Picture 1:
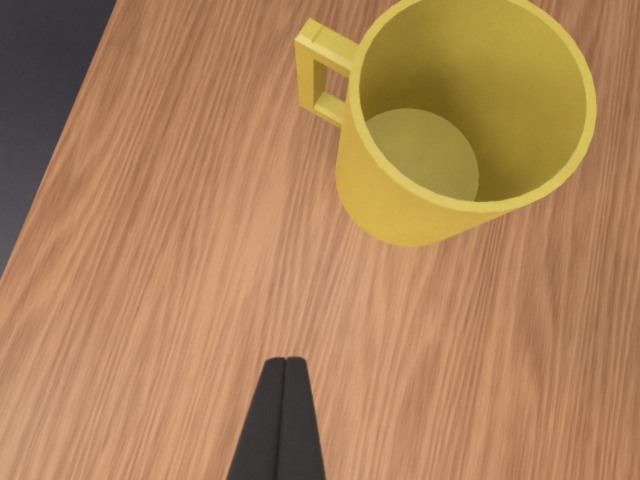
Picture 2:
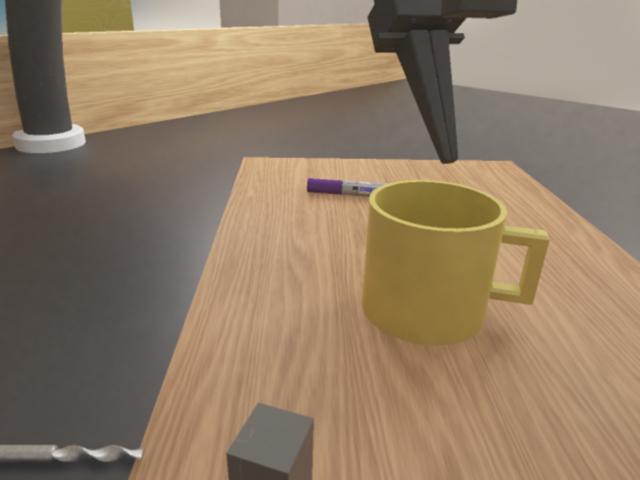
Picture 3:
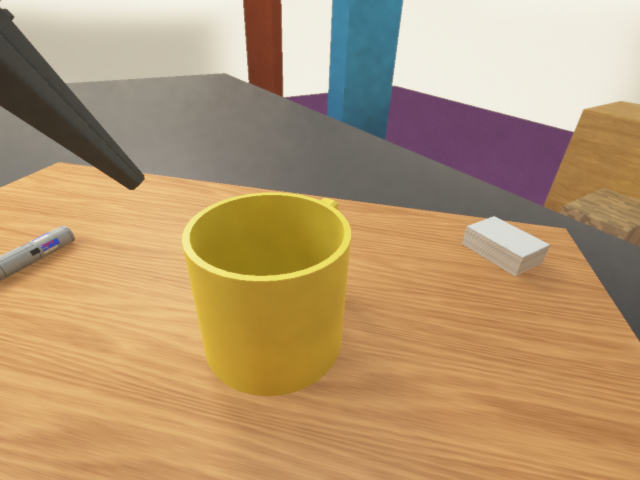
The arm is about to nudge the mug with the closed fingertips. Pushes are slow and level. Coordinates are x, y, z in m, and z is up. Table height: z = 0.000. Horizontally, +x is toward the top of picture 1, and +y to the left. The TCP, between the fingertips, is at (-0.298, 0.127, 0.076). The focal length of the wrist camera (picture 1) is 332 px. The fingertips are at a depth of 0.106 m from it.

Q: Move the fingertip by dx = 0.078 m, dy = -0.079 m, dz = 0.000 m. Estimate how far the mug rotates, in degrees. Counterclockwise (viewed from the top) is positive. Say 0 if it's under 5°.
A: 32

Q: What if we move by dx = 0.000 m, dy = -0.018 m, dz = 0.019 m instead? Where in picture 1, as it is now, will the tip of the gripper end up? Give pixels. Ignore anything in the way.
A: (347, 379)

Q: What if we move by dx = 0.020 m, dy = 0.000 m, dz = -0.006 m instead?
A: (289, 300)

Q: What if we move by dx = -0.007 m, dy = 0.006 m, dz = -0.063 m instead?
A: (285, 353)

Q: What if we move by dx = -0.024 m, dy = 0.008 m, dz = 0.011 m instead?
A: (253, 462)

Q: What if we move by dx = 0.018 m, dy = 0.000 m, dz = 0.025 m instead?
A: (279, 313)

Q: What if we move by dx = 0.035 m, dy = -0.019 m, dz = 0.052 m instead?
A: (369, 222)

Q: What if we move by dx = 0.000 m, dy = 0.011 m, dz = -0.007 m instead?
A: (255, 360)

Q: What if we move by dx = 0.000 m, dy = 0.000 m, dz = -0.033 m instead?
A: (293, 347)
